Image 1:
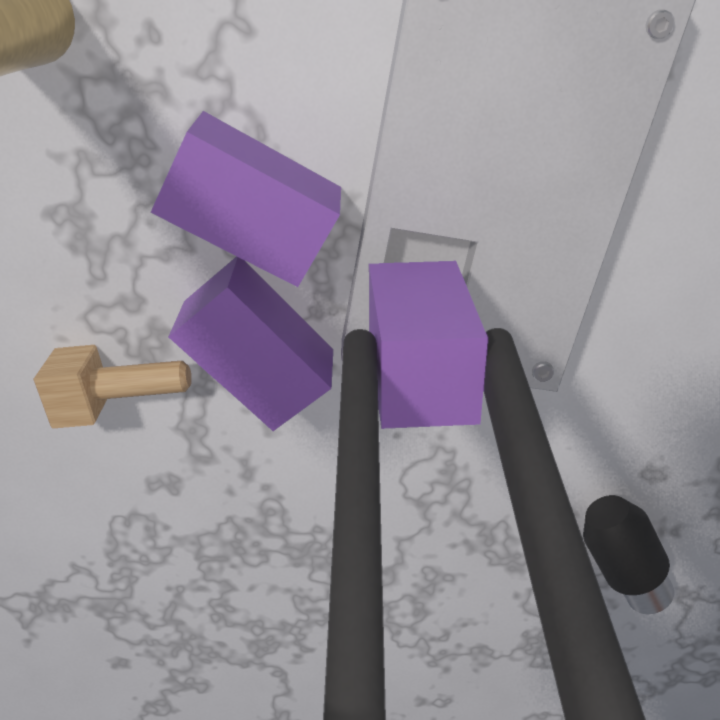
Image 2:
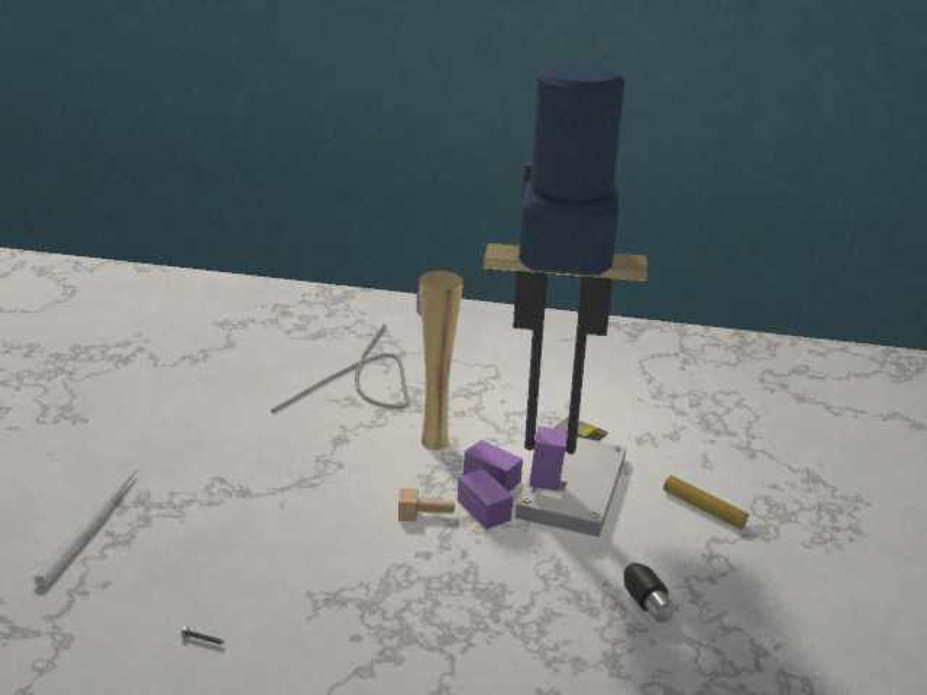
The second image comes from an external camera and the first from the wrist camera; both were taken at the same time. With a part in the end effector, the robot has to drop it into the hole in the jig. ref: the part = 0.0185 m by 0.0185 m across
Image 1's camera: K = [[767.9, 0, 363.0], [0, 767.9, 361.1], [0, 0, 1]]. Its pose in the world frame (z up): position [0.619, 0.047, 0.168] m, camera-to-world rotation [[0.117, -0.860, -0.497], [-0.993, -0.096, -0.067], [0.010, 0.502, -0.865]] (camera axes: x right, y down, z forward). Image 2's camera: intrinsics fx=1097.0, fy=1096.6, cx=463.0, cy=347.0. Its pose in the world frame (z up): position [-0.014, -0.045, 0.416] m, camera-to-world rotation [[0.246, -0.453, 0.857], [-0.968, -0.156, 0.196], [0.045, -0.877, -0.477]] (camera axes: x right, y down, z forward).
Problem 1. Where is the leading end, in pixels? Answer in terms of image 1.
(411, 301)
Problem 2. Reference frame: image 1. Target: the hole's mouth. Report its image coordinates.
(425, 276)
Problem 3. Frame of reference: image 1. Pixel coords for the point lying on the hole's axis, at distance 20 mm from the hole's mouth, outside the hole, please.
(433, 316)
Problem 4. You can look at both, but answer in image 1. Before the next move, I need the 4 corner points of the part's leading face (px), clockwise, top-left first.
(368, 263), (456, 260), (451, 337), (369, 340)
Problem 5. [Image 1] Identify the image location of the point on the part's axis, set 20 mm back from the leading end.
(423, 347)
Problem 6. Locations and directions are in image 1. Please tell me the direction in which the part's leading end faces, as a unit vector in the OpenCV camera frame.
[-0.06, -0.51, 0.86]
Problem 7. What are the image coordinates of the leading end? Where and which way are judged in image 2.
(544, 480)
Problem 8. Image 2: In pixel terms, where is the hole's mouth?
(549, 487)
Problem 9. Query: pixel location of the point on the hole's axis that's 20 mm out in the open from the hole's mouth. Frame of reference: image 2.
(552, 460)
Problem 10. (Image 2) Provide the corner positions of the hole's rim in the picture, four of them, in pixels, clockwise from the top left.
(538, 475), (567, 481), (560, 498), (531, 492)
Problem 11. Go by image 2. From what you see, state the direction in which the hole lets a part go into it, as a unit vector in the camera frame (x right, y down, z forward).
[-0.05, 0.88, 0.48]
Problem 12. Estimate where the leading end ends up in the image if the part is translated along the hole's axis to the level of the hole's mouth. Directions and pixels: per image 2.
(543, 489)
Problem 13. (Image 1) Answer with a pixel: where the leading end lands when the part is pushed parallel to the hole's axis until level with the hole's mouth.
(409, 288)
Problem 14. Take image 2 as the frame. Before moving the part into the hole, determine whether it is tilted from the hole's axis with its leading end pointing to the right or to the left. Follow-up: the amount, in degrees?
3° left
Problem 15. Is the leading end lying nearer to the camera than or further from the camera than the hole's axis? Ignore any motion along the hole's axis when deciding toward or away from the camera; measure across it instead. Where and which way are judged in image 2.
nearer
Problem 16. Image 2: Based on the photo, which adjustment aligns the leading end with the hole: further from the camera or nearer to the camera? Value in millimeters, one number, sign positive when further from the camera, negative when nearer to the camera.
+2.9
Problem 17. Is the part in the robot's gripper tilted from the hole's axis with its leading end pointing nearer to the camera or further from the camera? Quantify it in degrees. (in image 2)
1° further
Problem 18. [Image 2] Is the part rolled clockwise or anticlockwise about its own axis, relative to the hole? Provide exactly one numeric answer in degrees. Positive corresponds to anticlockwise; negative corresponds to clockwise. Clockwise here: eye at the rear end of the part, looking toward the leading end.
+10
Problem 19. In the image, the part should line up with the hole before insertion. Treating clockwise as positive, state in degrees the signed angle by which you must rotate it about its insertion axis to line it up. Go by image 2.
+10°
